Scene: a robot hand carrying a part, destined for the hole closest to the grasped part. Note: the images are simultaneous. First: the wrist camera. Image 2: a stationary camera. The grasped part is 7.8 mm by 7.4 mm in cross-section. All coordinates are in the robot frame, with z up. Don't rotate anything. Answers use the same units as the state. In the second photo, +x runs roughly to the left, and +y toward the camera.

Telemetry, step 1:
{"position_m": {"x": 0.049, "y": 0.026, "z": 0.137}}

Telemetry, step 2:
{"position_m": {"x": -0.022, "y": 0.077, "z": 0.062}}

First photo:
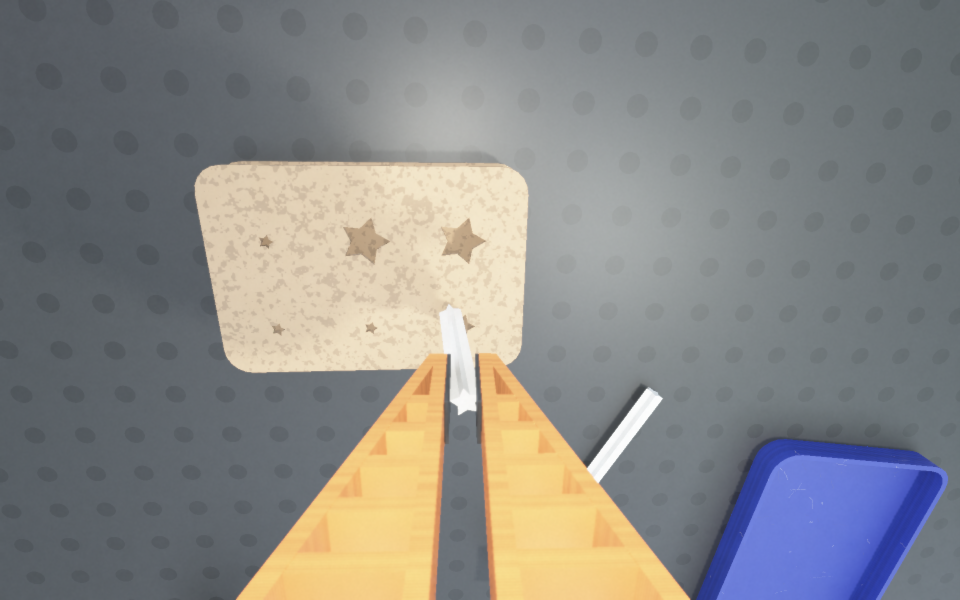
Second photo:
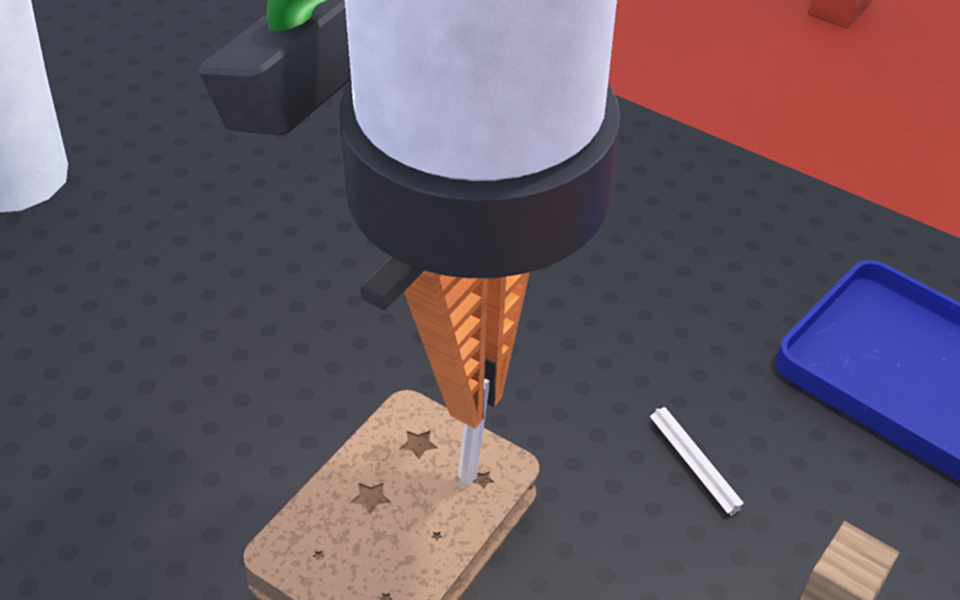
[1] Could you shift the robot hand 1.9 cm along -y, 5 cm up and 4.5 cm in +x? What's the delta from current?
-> {"x": 0.045, "y": -0.019, "z": 0.050}

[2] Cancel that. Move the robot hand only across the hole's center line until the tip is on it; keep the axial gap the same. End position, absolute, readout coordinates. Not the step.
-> {"x": -0.029, "y": 0.077, "z": 0.062}

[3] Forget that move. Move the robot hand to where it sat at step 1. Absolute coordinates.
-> {"x": 0.049, "y": 0.026, "z": 0.137}
